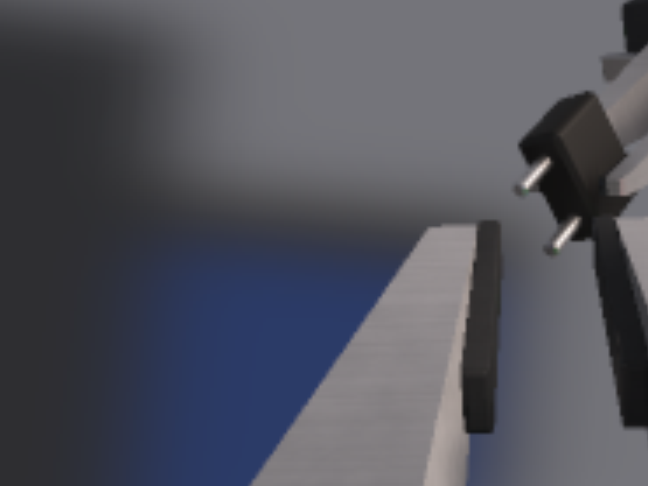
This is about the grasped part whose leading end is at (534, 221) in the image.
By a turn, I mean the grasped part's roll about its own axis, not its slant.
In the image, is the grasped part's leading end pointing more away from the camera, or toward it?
toward
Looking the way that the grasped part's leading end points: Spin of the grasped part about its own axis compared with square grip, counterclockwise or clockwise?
clockwise
